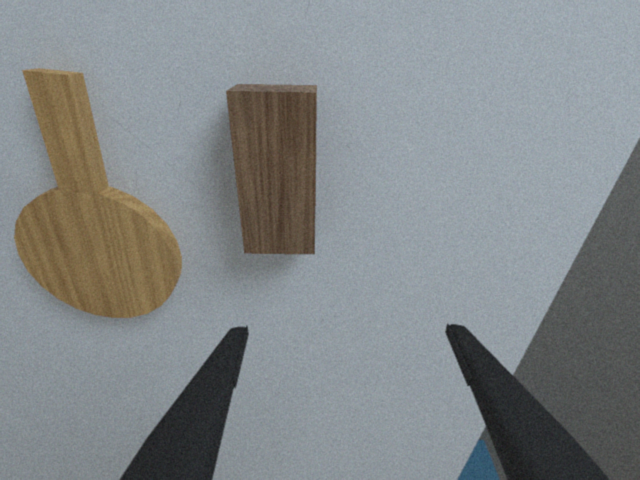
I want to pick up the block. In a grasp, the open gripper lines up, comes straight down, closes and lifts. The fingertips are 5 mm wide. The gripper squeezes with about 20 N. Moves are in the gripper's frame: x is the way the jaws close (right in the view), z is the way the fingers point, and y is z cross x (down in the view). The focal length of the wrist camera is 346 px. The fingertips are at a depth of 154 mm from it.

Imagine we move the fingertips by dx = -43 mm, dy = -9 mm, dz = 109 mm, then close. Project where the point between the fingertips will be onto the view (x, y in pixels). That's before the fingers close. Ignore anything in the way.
(276, 206)

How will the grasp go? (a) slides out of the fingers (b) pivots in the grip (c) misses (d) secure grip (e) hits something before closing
d

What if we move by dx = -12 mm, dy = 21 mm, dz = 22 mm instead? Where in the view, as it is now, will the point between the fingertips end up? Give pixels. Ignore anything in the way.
(319, 327)

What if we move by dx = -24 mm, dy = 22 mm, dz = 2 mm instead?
(295, 359)

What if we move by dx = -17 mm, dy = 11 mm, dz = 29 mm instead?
(310, 303)

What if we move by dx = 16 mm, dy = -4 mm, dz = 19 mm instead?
(376, 293)

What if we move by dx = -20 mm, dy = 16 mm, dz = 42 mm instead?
(305, 295)

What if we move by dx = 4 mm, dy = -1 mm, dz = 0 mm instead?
(355, 327)

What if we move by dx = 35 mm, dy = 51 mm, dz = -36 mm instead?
(430, 474)

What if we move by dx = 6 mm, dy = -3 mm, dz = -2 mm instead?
(361, 327)
